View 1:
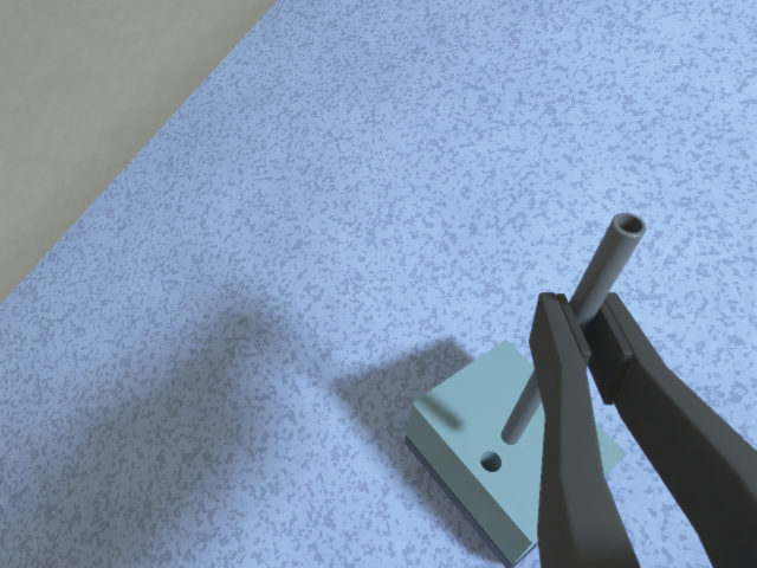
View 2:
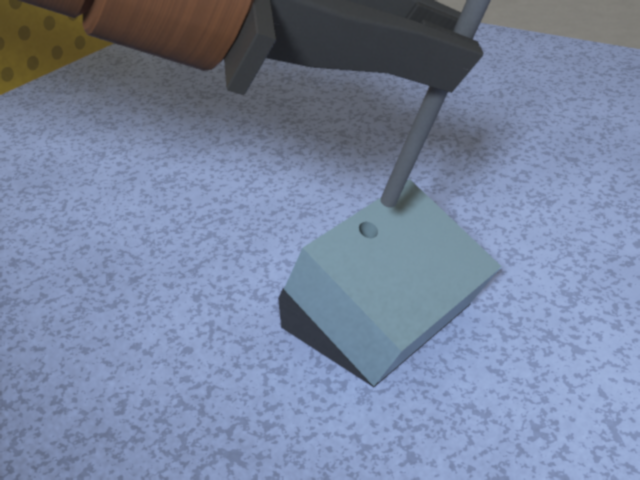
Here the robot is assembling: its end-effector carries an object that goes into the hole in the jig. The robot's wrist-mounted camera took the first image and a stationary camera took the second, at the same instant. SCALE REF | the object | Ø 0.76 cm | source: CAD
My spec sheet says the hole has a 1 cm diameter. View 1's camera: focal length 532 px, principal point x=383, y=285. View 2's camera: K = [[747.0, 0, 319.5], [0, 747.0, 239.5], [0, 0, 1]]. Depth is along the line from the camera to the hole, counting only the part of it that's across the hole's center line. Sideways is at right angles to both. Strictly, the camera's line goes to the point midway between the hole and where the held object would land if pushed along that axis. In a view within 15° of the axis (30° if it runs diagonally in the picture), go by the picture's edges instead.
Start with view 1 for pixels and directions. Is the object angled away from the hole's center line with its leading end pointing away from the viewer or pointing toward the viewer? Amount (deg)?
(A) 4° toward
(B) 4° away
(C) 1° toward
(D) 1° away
B

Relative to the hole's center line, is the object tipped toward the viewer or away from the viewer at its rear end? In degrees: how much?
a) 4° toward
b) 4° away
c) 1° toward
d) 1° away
a

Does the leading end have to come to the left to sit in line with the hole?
Yes

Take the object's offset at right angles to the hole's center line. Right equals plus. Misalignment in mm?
2.5 mm
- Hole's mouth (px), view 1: x=490, y=461
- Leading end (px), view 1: x=509, y=436
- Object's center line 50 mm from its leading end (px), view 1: x=540, y=381
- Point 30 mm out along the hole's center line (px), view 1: x=504, y=432
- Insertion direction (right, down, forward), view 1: [-0.04, 0.65, 0.76]
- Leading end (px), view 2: x=388, y=201
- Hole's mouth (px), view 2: x=368, y=229
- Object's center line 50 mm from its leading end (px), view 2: x=423, y=123
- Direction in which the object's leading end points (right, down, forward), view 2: [-0.21, 0.58, 0.79]
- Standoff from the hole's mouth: 26.9 mm
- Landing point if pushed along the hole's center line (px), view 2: x=369, y=234
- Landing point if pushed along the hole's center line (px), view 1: x=497, y=461

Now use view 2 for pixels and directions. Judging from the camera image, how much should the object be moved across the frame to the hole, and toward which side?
1.5 mm toward the left

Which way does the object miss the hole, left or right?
right
